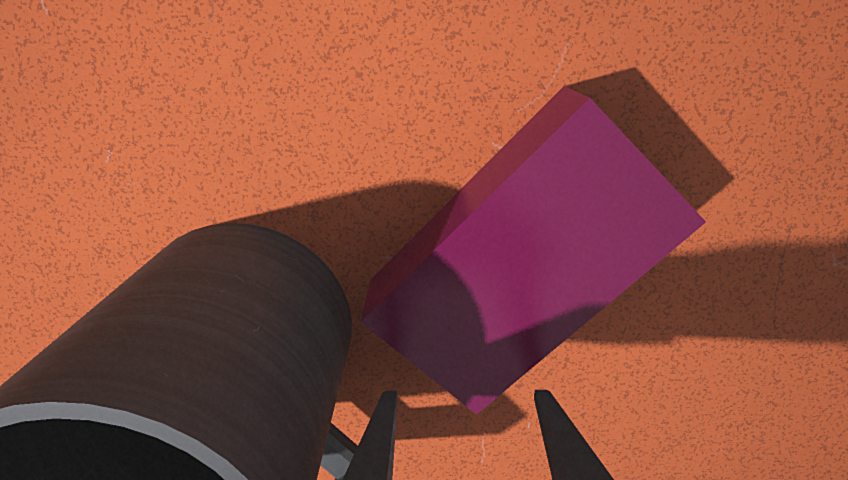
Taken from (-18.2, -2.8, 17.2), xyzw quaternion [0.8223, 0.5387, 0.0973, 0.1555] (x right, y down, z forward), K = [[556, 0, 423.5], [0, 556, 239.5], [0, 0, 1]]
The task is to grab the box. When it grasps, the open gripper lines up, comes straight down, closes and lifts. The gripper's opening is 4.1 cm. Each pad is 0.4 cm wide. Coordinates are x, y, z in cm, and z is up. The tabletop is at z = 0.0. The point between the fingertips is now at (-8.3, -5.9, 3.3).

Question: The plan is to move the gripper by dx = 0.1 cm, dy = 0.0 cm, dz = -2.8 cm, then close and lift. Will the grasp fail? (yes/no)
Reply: yes

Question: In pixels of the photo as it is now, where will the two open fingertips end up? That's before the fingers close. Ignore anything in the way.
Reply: (401, 346) and (519, 346)

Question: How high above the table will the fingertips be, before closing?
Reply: 0.5 cm
